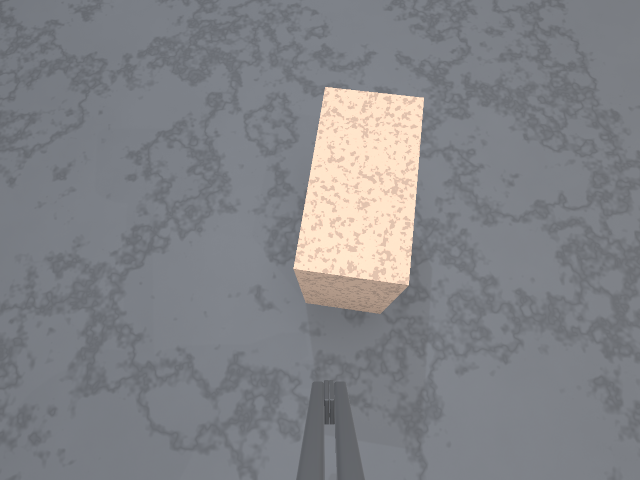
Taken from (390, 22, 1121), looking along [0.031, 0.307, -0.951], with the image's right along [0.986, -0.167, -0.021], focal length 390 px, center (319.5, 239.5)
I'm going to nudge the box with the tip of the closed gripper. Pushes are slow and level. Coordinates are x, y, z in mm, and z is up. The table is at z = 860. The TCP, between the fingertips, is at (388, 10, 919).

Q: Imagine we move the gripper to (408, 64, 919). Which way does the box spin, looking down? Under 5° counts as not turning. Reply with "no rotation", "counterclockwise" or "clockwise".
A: no rotation

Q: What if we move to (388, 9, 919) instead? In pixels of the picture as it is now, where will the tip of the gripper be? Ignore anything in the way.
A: (329, 395)

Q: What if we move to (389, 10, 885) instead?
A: (331, 387)
